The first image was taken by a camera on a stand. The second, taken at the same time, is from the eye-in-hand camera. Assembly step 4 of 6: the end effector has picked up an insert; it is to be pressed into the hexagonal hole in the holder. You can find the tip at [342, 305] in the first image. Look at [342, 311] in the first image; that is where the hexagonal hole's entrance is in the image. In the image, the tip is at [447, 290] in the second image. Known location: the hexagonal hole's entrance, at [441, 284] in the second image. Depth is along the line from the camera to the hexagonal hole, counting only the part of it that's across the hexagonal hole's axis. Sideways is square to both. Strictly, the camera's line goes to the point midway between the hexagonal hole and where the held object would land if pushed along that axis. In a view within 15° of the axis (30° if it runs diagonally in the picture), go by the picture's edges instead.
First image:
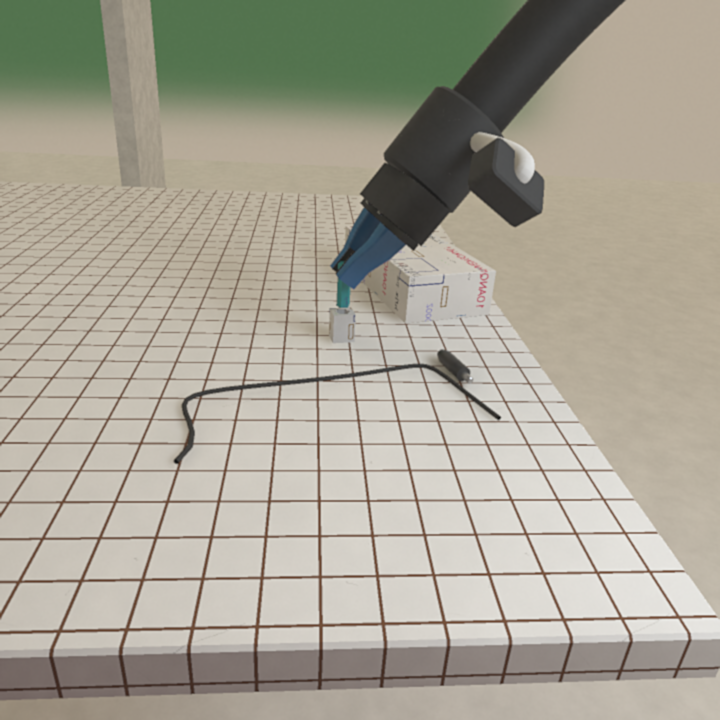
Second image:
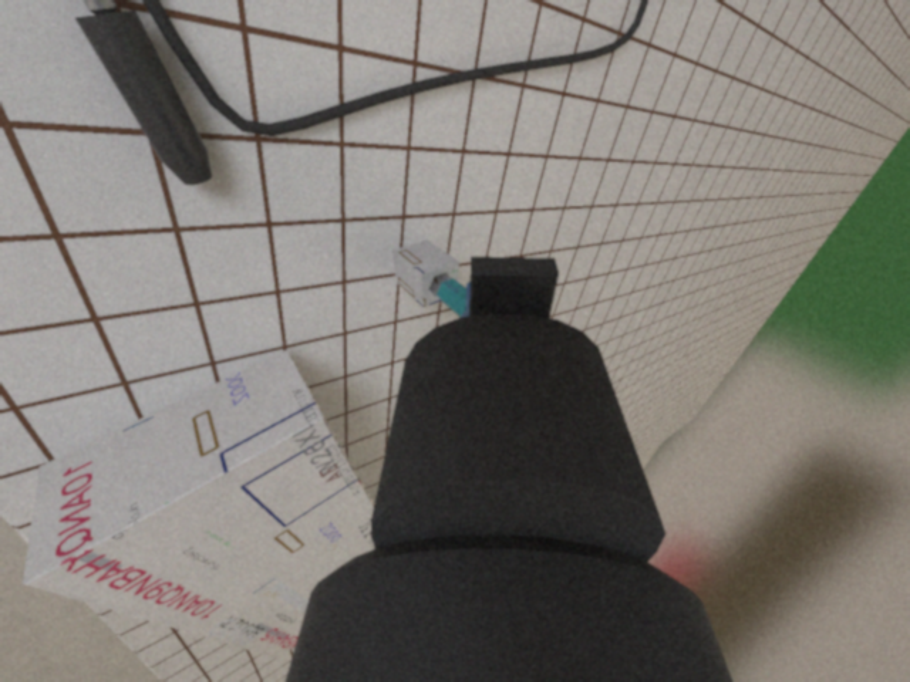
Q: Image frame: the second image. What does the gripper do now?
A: It's lined up and straight, so guide it straight in.
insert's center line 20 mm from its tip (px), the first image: [344, 283]
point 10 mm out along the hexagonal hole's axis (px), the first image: [343, 300]
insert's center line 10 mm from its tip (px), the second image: [461, 301]
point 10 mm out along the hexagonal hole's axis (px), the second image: [454, 295]
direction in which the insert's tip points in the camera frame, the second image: [-0.57, -0.54, 0.62]
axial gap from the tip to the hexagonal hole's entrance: 5.3 mm
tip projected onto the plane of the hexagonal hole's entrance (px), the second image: [440, 284]
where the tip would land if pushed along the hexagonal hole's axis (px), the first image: [342, 311]
